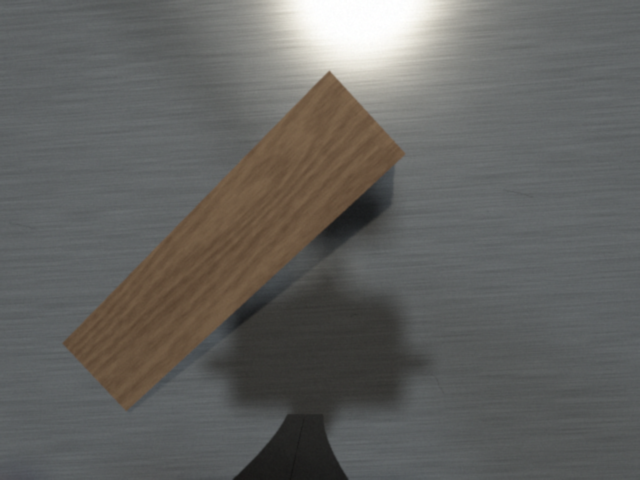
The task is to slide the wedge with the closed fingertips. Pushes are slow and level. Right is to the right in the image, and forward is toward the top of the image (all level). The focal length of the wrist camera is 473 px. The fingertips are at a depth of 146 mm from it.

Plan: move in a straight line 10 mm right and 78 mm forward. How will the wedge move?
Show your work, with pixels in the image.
The push goes from (305, 439) to (338, 185).
In the image, it goes mostly up.
The center of mass is at (257, 222).
The push's line passes right of the center of mass.
Pushing up, right of the center of mass, turns it counterclockwise.
Answer: It slides, and turns counterclockwise by about 15° (seen from above).
